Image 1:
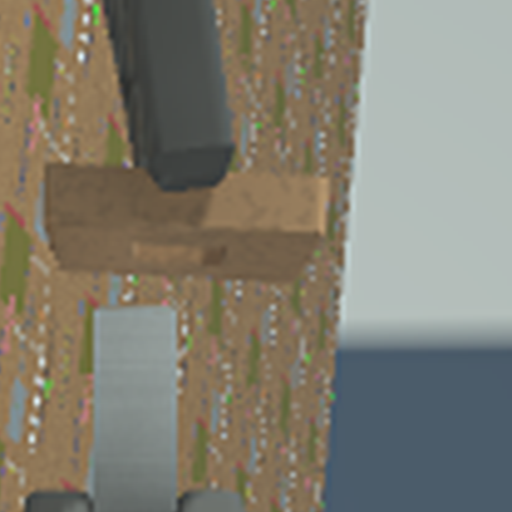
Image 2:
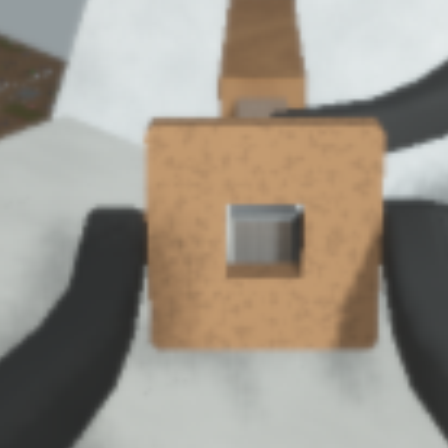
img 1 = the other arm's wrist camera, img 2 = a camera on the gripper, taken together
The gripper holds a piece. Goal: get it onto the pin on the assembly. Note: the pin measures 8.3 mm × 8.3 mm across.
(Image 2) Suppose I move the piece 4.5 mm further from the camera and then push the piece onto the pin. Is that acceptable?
Not yet. Swing the piece's back end 2.5° further from the camera, pivoting on its leading end. Then make that move, and push it straight on.
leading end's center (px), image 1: (179, 255)
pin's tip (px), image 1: (134, 310)
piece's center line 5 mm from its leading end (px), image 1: (181, 205)
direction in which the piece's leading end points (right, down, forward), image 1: [-0.05, 1.00, 0.04]
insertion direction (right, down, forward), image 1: [0.00, 1.00, 0.03]
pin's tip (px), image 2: (263, 247)
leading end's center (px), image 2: (264, 228)
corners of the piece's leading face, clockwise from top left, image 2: (147, 115), (381, 116), (373, 333), (153, 333)
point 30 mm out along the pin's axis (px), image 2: (264, 350)
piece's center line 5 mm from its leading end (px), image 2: (264, 240)
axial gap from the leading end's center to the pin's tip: 5.6 mm
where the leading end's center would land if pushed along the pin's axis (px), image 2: (263, 212)
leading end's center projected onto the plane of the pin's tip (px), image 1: (179, 311)
